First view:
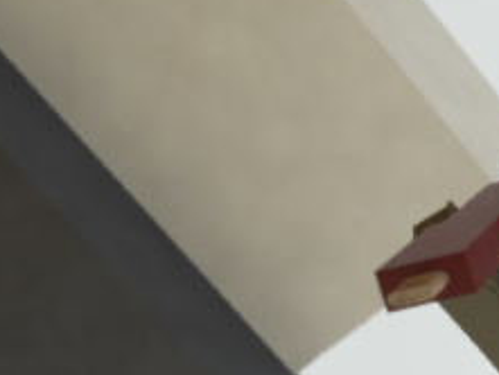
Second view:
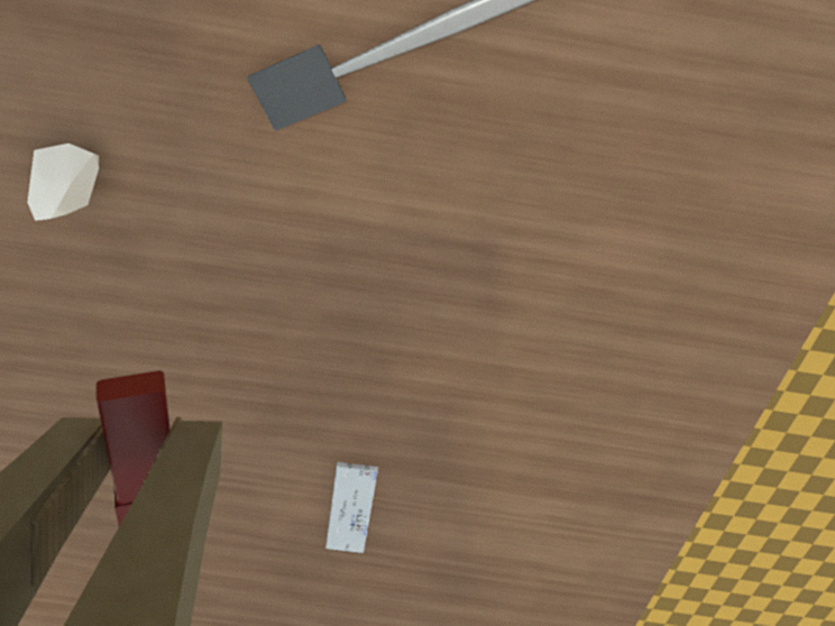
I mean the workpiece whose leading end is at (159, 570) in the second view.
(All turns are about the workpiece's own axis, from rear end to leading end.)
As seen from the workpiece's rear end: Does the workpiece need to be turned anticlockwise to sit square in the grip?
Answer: no
